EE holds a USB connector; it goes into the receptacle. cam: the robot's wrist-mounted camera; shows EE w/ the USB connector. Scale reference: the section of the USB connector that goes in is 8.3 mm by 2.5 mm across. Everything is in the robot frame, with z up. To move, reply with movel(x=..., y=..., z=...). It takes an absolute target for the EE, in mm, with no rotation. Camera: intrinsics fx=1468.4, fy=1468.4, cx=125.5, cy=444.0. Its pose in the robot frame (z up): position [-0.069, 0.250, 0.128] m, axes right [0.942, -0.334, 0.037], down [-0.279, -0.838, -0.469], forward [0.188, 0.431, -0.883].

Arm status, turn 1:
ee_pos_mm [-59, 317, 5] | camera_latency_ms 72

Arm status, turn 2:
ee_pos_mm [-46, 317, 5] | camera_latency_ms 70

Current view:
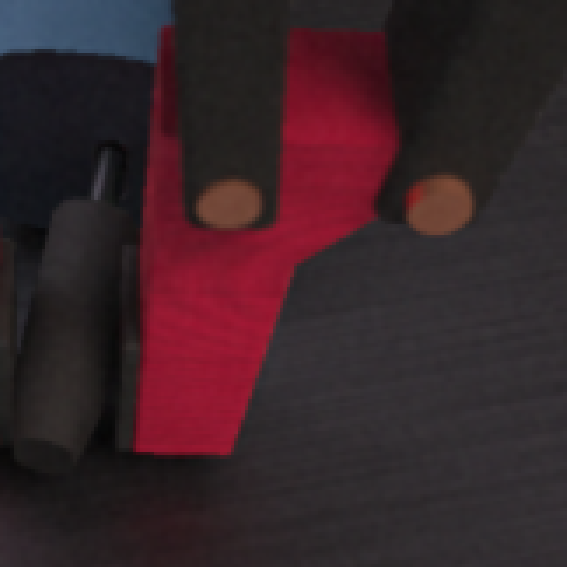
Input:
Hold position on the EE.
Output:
movel(x=-46, y=317, z=5)
